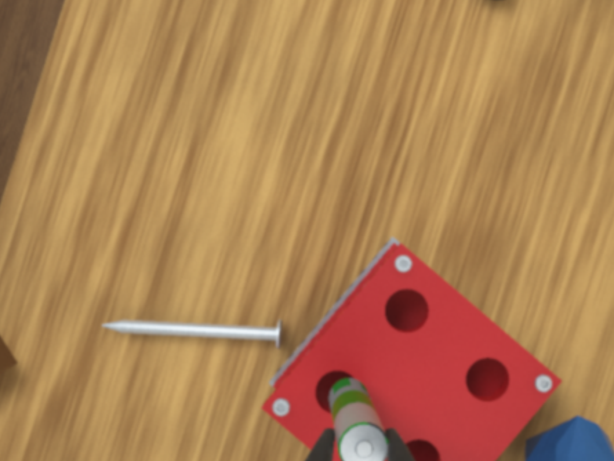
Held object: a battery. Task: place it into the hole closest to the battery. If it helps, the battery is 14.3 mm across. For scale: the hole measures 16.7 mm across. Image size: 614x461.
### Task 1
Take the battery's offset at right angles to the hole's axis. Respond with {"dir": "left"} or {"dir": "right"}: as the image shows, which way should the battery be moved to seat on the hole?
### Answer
{"dir": "left"}
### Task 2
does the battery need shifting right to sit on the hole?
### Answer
no
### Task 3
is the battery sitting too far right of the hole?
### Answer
yes
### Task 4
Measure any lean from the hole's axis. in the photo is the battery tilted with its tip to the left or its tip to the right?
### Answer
left
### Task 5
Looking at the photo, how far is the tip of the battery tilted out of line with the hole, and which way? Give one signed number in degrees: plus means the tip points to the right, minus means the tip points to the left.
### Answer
-5°
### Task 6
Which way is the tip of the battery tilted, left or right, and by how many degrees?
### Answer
Left, 5 degrees
